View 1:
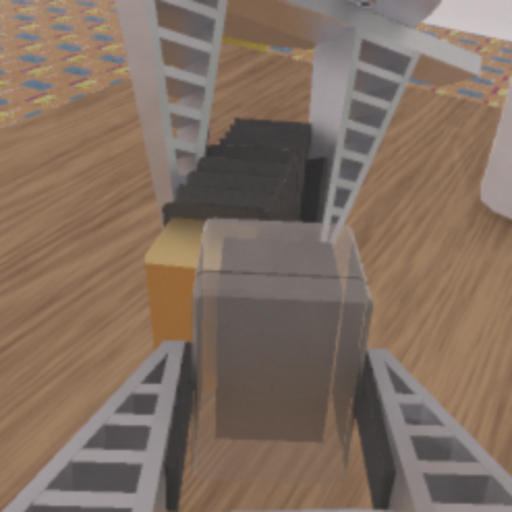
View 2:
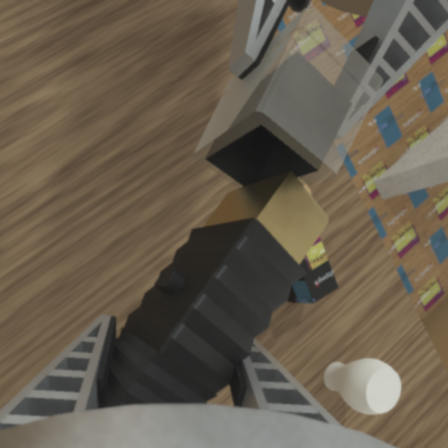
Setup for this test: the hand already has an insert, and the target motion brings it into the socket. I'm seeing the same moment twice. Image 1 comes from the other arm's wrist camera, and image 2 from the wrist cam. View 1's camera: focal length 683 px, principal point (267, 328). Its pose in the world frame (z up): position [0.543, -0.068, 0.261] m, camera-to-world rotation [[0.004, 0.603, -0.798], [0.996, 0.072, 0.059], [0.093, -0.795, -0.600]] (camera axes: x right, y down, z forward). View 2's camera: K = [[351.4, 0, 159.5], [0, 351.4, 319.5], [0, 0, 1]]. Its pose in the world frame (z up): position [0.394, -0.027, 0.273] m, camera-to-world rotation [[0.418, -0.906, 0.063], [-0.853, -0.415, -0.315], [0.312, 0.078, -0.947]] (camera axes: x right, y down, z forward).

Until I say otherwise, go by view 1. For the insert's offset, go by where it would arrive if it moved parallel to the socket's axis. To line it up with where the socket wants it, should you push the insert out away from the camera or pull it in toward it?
Pull in
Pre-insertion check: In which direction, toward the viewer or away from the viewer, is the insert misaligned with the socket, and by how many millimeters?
Away from the viewer, 6 mm
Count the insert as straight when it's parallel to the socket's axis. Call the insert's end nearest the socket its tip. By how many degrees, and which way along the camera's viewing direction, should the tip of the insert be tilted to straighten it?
3° toward the camera
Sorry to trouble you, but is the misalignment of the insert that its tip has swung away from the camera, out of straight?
Yes
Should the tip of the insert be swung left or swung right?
It should be swung right.
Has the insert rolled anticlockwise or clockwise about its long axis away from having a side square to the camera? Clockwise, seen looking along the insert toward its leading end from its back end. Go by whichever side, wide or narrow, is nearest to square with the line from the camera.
clockwise
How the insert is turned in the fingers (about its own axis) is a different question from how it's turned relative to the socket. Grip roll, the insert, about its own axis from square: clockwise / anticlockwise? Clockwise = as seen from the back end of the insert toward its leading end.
clockwise
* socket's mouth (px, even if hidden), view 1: (272, 313)
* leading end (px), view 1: (195, 331)
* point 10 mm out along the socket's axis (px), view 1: (271, 286)
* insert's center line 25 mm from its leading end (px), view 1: (227, 266)
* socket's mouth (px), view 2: (255, 164)
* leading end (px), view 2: (275, 202)
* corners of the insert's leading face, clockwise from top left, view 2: (231, 190), (291, 170), (328, 217), (264, 226)
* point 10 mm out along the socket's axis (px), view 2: (238, 199)
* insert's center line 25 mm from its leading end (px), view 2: (226, 271)
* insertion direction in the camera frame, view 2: [0.44, -0.90, -0.02]
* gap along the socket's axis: 2 mm
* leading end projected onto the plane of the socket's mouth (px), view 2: (279, 195)
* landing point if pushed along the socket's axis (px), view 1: (194, 338)
